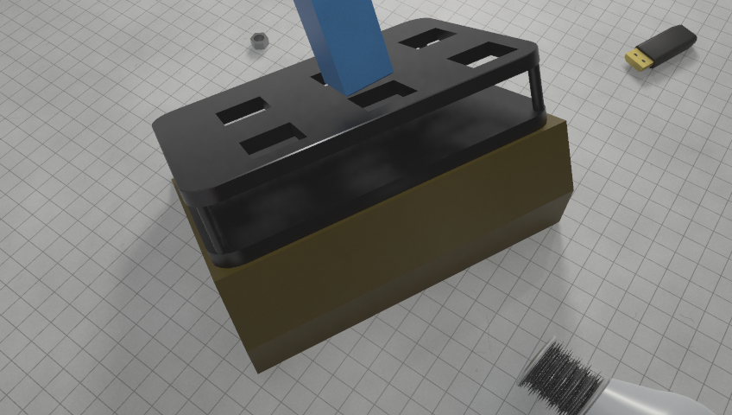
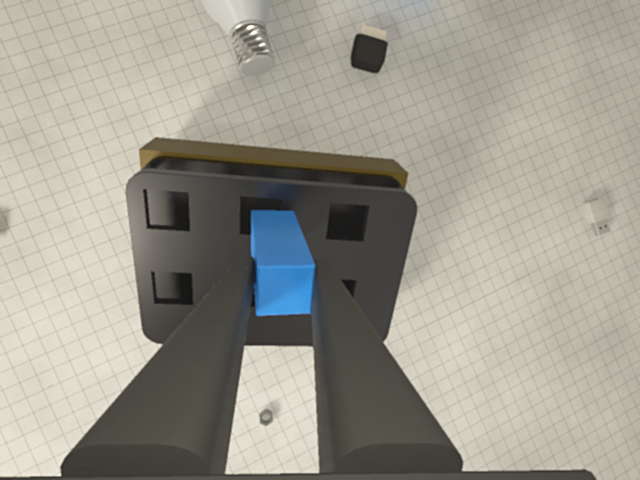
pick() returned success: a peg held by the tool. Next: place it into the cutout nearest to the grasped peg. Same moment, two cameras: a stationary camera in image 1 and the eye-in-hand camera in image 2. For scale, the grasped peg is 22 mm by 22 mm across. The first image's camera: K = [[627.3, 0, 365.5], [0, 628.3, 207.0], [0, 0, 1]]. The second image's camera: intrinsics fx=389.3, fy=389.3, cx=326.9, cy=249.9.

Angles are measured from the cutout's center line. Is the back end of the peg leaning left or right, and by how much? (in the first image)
Left, 4°
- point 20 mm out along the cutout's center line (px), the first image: (369, 48)
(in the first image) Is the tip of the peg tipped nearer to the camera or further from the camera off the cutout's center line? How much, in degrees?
further, 4°
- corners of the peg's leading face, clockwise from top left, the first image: (327, 84), (369, 62), (391, 73), (347, 96)
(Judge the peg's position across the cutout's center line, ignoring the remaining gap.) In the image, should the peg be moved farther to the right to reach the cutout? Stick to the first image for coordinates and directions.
Yes
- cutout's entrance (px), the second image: (260, 217)
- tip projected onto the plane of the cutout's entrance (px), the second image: (272, 223)
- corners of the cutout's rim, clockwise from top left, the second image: (240, 196), (282, 199), (279, 236), (239, 234)
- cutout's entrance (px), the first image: (381, 95)
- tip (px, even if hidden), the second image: (272, 229)
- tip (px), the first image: (359, 79)
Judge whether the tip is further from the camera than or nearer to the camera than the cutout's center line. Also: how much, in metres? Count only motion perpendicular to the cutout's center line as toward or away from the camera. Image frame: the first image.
further, 0.0008 m
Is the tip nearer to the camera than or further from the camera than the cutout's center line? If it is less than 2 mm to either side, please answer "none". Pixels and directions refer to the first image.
none
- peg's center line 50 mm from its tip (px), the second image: (281, 272)
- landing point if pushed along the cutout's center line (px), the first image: (364, 99)
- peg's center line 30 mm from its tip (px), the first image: (334, 8)
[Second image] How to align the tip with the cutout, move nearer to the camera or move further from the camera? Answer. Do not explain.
nearer
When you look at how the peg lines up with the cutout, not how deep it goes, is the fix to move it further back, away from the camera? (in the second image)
No
